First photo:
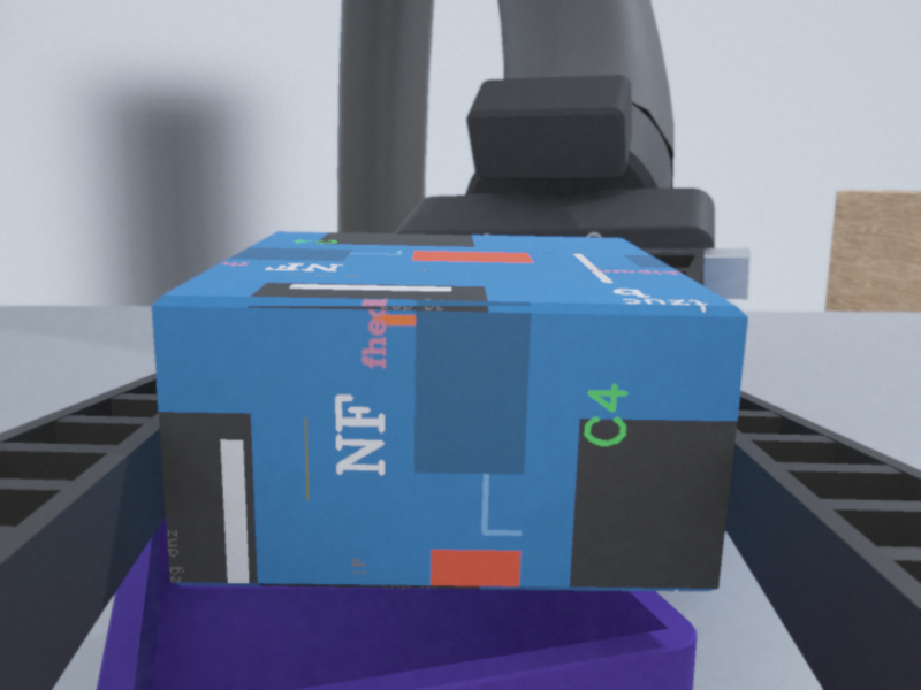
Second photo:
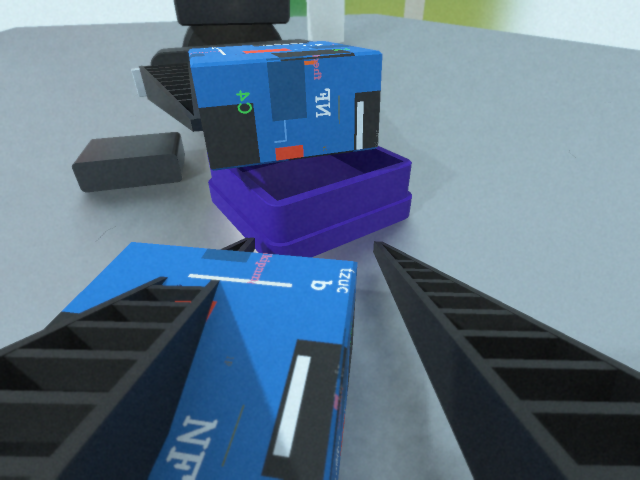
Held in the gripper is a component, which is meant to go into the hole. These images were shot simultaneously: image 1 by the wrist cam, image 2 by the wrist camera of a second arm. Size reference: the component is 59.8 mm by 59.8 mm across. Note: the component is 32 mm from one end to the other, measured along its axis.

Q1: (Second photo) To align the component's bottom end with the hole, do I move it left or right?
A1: Right
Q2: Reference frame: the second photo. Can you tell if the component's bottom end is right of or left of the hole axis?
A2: Left
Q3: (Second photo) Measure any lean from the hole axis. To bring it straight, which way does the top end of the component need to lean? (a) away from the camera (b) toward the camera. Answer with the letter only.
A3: b
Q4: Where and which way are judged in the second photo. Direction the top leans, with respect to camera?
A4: Away from the camera.
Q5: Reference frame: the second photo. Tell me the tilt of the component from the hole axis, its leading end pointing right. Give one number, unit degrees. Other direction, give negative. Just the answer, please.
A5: 1
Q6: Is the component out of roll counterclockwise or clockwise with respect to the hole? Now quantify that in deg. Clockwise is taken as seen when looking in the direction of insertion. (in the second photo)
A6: Clockwise, 16 degrees
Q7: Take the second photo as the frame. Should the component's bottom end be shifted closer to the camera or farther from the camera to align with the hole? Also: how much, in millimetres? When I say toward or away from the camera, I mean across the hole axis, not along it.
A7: Farther, 5 mm
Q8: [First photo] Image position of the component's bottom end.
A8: (446, 482)
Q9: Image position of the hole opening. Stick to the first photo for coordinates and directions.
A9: (371, 552)
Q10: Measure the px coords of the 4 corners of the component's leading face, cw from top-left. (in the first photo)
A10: (283, 414), (608, 419), (707, 591), (182, 585)
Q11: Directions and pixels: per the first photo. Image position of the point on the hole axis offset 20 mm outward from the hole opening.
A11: (370, 418)
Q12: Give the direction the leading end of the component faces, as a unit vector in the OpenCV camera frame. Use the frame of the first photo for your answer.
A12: [-0.02, 0.97, 0.24]
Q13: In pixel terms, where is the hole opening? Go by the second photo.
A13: (305, 154)
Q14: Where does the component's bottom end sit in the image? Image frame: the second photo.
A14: (280, 137)
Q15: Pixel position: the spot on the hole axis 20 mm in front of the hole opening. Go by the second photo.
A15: (303, 108)
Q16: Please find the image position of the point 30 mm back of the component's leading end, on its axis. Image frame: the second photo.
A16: (273, 56)
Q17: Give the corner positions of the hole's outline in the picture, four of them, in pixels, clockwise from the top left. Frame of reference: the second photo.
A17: (214, 149), (323, 124), (404, 161), (277, 200)
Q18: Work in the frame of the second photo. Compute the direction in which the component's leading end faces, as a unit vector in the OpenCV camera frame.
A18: [0.03, 0.85, 0.52]
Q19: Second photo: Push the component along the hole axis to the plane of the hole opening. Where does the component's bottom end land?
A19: (282, 159)
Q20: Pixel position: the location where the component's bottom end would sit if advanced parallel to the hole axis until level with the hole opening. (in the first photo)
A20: (445, 546)
